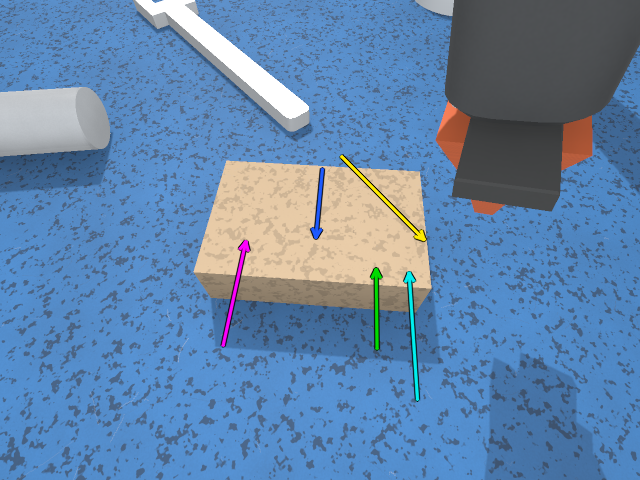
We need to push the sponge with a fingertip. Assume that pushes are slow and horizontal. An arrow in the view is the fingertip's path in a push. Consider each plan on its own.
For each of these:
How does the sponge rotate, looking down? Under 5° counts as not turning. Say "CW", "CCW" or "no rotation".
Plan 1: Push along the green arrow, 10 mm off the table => CCW
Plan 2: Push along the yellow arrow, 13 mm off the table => CW
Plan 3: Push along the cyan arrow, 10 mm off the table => CCW
